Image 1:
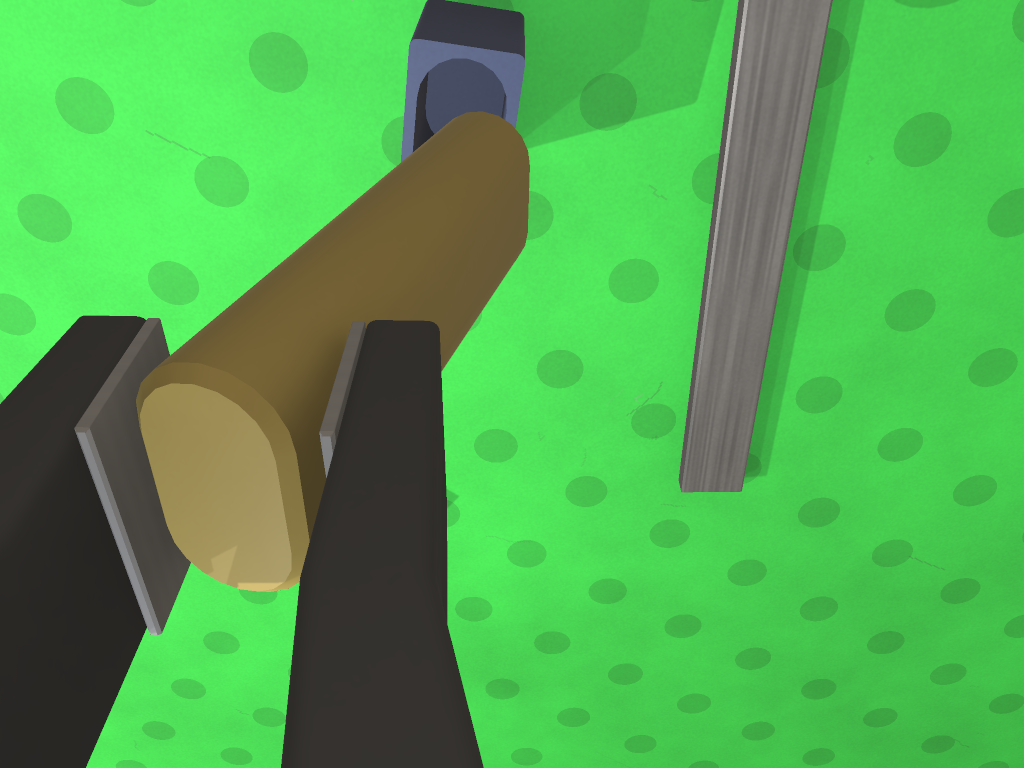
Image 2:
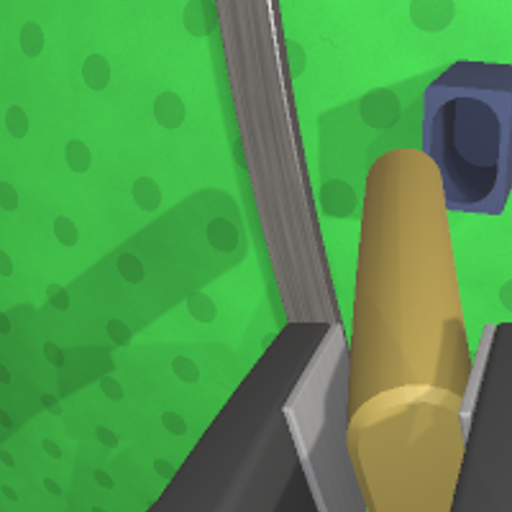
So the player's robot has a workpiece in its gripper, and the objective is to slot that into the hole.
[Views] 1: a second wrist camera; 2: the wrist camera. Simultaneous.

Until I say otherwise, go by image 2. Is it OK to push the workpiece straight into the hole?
Not yet. Tilt the workpiece's rear end 16 deg to the left and 3 deg toward the top of the picture, pivoting on its leading end. Roll it 7 deg clockwise, as seen from its rear end. Move the workpiece 6 mm to the right and 1 mm toward the top of the picture. Then slide it straight in.
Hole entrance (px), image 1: (458, 132)
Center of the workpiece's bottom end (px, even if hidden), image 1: (484, 191)
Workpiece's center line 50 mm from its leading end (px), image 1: (344, 352)
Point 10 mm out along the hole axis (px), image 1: (455, 152)
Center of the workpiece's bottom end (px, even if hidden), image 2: (407, 205)
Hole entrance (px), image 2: (464, 151)
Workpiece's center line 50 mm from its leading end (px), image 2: (413, 352)
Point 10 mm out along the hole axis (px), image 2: (455, 165)
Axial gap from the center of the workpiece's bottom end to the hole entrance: 30 mm
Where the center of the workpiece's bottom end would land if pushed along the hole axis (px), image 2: (440, 158)
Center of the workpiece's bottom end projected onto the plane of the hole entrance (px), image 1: (490, 125)

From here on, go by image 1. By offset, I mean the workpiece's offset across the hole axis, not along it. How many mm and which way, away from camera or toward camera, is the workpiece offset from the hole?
2 mm toward the camera.

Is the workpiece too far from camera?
No
